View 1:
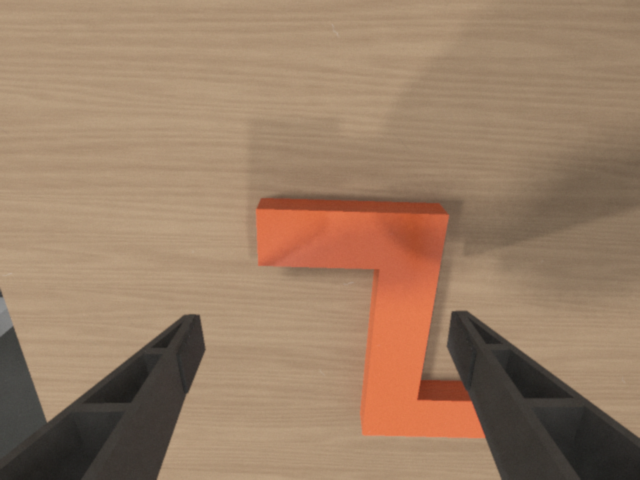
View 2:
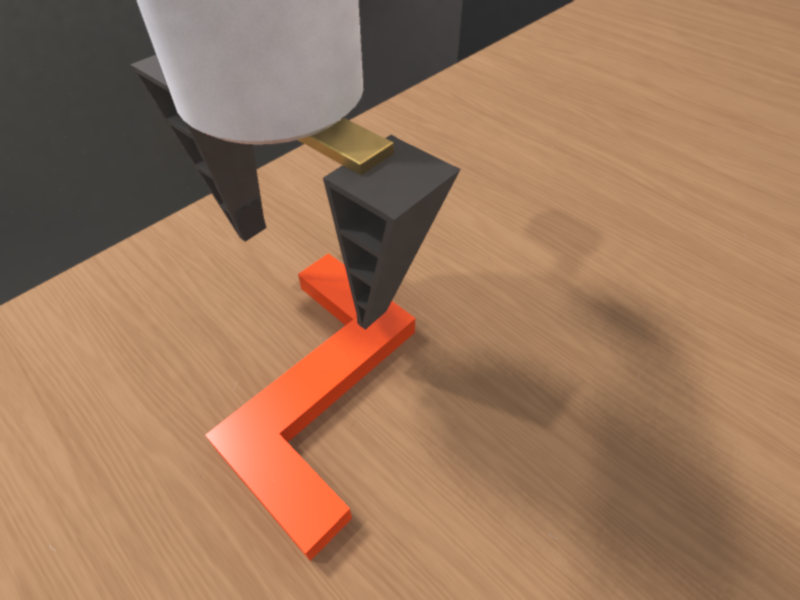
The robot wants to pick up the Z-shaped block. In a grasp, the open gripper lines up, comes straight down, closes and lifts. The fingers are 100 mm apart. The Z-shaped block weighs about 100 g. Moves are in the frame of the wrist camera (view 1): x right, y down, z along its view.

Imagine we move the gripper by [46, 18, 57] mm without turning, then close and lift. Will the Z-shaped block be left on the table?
No

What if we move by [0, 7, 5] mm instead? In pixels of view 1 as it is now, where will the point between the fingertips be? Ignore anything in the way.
[325, 345]

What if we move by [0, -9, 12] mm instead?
[325, 304]

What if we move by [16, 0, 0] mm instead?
[365, 330]

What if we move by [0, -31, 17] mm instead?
[325, 252]

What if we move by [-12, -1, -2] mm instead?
[295, 330]

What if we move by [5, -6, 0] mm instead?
[337, 315]

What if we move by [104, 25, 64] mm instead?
[507, 348]
